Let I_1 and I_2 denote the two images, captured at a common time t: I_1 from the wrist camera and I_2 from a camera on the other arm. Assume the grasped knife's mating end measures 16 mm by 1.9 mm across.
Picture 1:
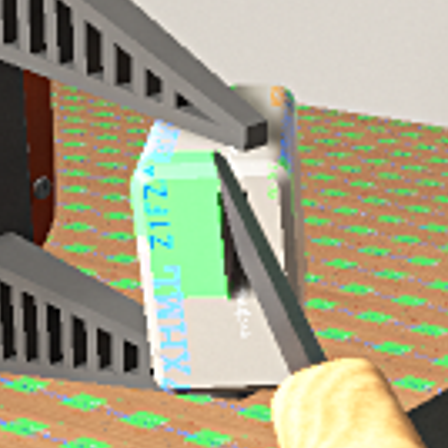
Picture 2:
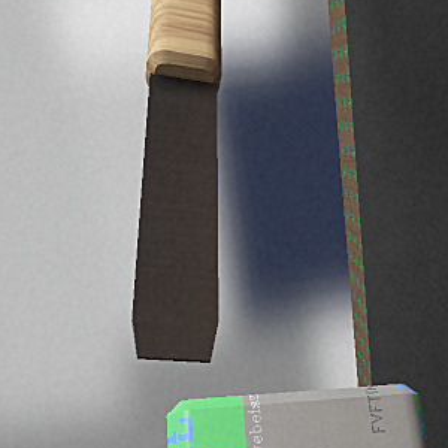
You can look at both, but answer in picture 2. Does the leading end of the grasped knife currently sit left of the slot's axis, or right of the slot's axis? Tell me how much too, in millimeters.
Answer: Left, 12.7 mm
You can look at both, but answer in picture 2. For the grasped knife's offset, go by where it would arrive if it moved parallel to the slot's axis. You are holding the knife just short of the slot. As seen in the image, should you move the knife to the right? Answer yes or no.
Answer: Yes
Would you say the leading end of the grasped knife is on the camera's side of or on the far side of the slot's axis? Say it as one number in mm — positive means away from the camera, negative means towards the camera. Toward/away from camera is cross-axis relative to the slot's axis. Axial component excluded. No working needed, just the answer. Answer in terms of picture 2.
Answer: -0.5
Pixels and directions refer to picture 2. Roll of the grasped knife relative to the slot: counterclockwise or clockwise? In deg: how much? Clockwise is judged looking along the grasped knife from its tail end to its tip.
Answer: Counterclockwise, 9°
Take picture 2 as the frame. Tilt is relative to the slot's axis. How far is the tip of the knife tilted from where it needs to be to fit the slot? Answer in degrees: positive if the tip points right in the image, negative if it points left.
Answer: -3°
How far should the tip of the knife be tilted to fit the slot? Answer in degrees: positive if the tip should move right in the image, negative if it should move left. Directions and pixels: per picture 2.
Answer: +3°
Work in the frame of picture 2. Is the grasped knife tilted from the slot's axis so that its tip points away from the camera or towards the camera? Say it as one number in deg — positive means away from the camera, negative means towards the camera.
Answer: -12
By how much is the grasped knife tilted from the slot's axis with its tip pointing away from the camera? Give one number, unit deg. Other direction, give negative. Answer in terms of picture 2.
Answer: -12
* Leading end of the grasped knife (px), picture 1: (224, 190)
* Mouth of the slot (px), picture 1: (236, 246)
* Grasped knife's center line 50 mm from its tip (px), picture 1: (289, 329)
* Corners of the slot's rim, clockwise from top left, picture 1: (216, 191), (247, 190), (256, 298), (227, 300)
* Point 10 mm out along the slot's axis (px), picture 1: (233, 267)
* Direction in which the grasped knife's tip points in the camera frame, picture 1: [-0.32, -0.48, 0.82]
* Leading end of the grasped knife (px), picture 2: (174, 359)
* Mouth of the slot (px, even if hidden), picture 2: (248, 410)
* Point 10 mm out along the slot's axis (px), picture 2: (244, 356)
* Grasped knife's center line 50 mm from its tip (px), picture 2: (181, 156)
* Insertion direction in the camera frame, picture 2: [0.09, 0.95, -0.31]
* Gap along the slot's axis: 10.1 mm
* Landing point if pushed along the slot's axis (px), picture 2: (176, 415)
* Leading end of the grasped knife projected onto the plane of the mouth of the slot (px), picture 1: (228, 171)
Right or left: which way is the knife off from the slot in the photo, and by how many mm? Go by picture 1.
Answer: Left, 3.4 mm
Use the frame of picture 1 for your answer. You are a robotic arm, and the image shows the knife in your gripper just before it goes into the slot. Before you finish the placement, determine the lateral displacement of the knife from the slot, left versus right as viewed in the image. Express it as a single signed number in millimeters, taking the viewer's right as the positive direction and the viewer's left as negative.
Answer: -3.4 mm
